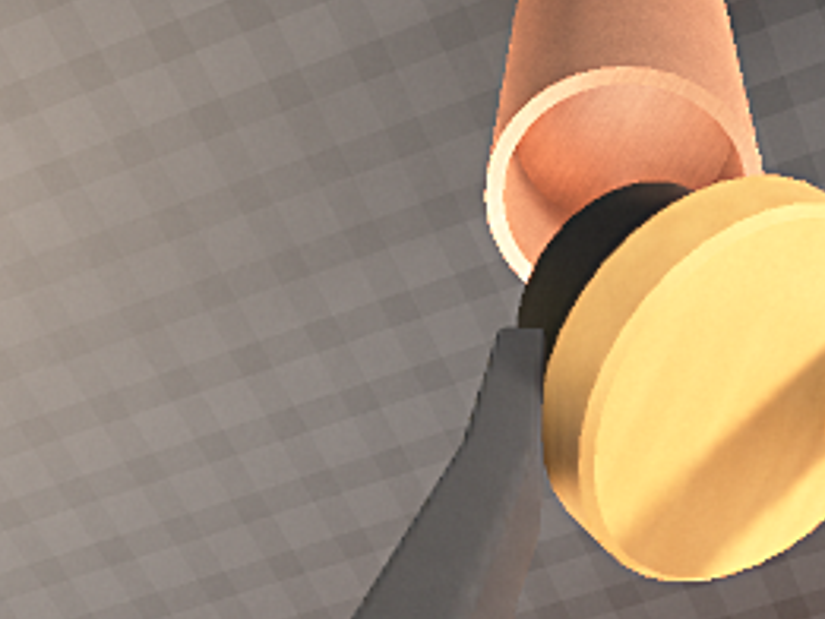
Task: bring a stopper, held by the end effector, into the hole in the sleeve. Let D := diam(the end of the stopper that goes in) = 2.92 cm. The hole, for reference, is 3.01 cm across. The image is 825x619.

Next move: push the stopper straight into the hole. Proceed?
No. Swing the stopper's back end 32.8° left and 2.1° towards the camera, pivoting on its leading end. Then slide it straight in.
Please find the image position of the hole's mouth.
(624, 198)
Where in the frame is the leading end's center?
(627, 299)
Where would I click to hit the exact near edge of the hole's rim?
(622, 83)
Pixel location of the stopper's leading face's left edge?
(516, 339)
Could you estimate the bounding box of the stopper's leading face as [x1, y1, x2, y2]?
[516, 181, 729, 413]
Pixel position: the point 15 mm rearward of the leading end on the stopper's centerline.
(709, 362)
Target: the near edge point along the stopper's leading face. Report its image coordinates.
(626, 185)
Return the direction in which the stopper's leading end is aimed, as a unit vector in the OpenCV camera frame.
[-0.52, -0.38, 0.76]
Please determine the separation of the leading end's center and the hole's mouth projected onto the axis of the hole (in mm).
26.0
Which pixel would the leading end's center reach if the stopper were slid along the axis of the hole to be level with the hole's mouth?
(624, 198)
